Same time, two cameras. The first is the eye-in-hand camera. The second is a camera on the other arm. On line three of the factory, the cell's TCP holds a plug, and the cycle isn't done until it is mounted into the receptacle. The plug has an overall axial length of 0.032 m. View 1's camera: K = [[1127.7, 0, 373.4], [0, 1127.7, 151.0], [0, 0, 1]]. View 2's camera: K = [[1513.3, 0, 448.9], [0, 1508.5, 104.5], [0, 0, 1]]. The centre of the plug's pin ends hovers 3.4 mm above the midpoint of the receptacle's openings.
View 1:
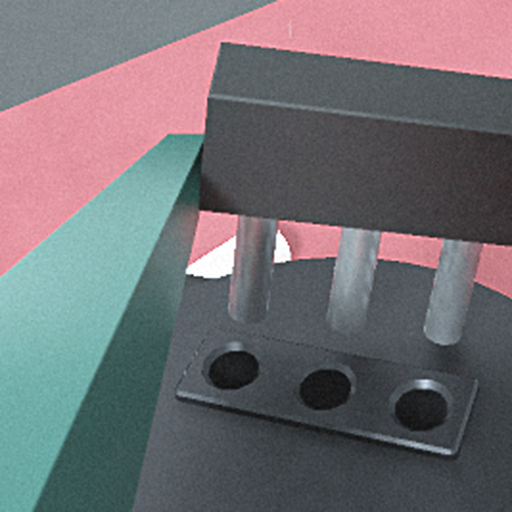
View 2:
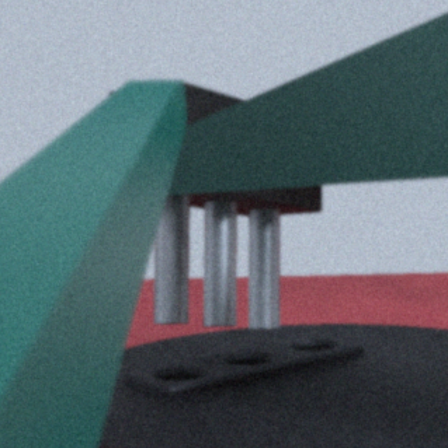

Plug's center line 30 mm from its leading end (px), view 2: (221, 123)
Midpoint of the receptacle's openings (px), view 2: (248, 358)
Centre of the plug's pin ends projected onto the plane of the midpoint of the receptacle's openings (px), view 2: (219, 349)
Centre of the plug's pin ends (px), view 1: (345, 321)
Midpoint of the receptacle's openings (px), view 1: (324, 384)
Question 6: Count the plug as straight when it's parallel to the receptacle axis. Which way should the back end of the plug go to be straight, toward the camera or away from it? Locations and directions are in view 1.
Toward the camera, by 6.0°.
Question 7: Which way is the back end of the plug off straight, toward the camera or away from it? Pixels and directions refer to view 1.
Away from the camera, by 6.0°.
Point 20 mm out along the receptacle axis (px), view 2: (248, 219)
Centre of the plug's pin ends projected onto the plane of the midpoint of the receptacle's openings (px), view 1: (348, 340)
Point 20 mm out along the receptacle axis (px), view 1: (305, 264)
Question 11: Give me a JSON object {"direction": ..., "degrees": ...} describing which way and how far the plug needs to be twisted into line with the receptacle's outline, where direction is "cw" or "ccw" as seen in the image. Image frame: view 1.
{"direction": "cw", "degrees": 18.5}
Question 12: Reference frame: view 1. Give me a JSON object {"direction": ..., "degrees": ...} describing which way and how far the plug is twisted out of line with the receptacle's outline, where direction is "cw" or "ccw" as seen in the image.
{"direction": "ccw", "degrees": 18.5}
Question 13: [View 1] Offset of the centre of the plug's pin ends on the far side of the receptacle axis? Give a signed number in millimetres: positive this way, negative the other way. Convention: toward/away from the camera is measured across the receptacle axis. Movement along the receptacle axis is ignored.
6
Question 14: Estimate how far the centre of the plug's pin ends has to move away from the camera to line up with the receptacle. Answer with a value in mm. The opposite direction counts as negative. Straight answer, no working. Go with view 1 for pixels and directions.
-6
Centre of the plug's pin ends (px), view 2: (219, 326)
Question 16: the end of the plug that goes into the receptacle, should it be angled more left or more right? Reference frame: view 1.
right
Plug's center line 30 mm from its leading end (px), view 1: (383, 107)
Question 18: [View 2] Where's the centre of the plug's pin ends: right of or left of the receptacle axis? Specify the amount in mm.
Left, 4 mm
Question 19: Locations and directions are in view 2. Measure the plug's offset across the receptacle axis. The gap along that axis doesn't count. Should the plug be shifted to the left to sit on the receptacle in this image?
No
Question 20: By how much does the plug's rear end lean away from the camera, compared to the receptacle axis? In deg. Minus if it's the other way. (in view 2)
15.0
